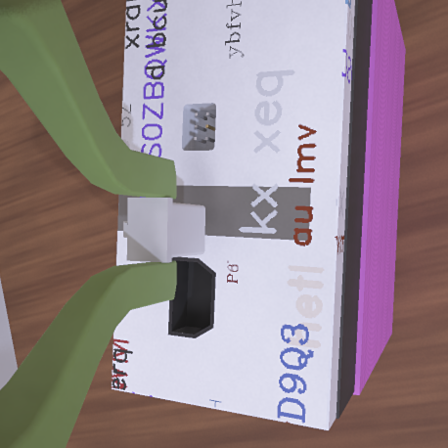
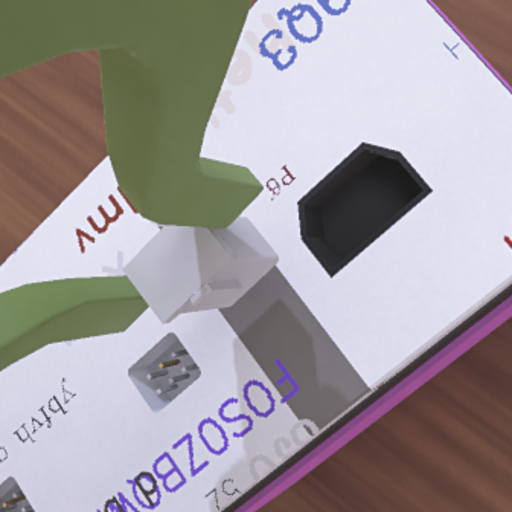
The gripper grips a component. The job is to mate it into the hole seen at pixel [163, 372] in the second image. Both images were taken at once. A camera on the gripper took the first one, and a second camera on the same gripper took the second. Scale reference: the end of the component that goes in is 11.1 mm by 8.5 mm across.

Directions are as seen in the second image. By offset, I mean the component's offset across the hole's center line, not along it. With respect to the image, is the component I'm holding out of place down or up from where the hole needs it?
up

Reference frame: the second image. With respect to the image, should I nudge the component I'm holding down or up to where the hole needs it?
down

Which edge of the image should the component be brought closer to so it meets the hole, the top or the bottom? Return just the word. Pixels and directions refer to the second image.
bottom

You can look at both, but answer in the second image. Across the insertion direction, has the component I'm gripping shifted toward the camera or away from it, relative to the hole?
It has shifted toward the camera.

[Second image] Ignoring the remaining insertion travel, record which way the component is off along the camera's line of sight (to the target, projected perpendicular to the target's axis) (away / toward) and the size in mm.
Toward, 20.3 mm
